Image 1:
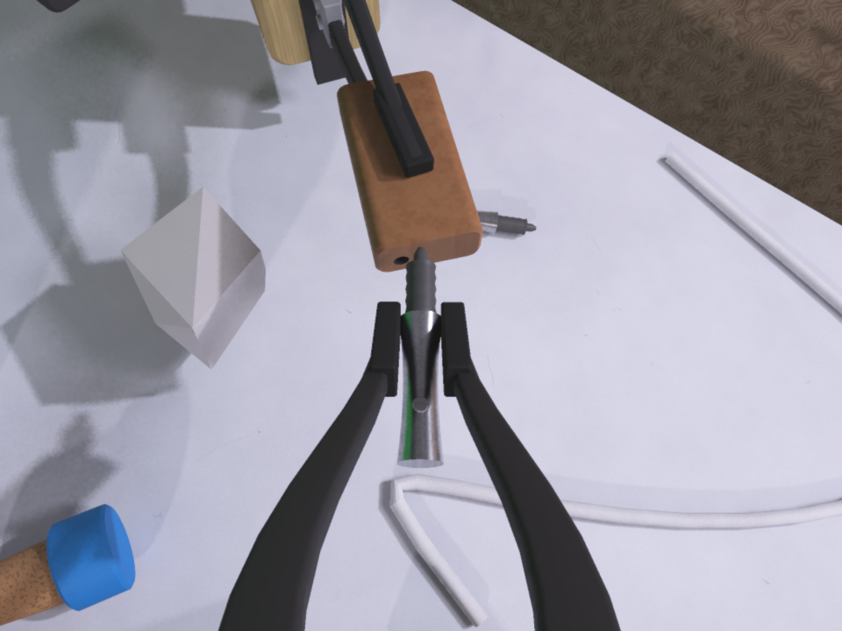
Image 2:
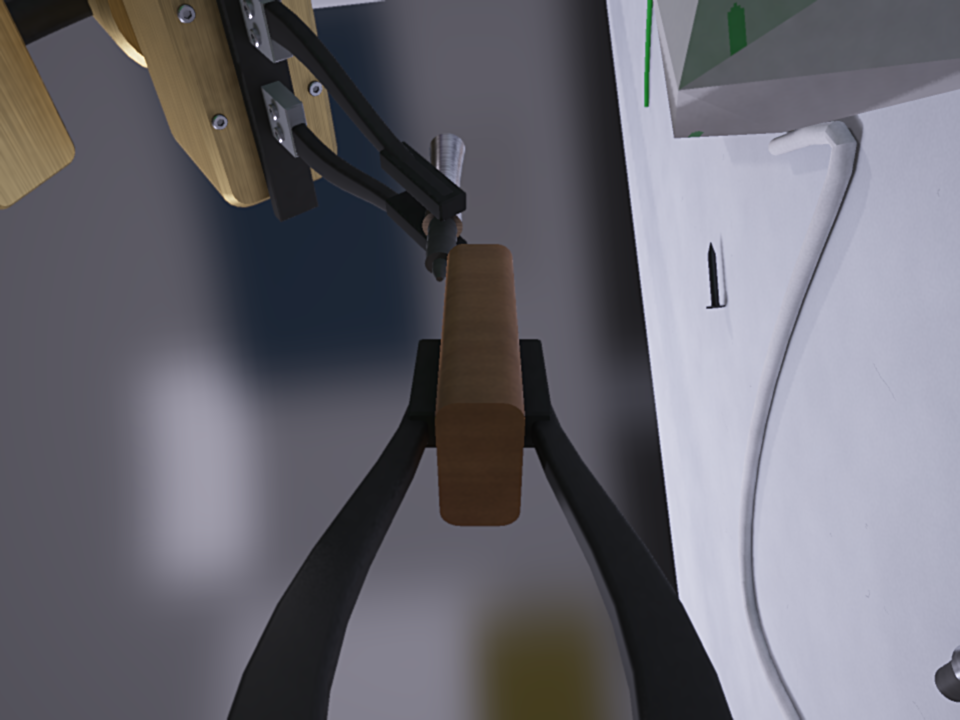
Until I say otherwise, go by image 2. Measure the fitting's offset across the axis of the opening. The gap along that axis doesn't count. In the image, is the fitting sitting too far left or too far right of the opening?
Left
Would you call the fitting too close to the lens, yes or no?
No
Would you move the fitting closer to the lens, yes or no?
Yes
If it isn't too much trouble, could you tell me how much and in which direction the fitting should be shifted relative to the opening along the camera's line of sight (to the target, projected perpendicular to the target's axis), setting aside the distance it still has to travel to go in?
4.7 mm toward the camera
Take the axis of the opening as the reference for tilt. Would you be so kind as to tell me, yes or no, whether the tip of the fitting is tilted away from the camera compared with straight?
Yes
